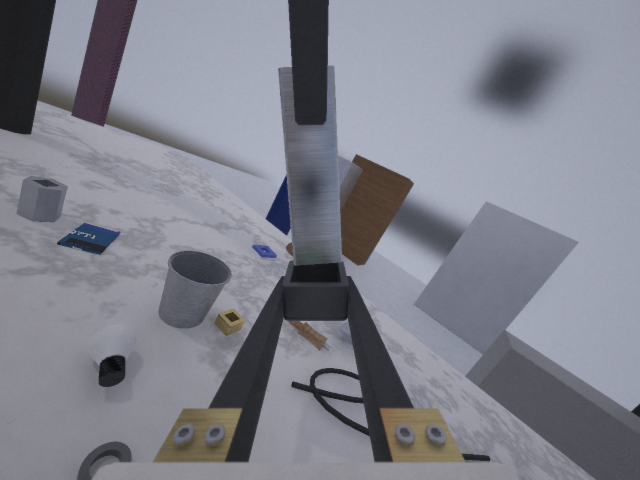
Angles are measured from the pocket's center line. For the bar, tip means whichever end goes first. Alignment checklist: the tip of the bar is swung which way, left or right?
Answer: right

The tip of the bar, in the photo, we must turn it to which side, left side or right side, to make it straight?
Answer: left

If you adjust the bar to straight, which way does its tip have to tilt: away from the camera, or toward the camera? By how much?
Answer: Away from the camera, 6.1 degrees

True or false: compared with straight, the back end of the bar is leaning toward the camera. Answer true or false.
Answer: false

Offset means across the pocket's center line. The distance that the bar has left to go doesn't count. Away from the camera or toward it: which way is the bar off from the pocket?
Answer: away

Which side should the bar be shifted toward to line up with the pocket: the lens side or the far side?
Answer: the lens side
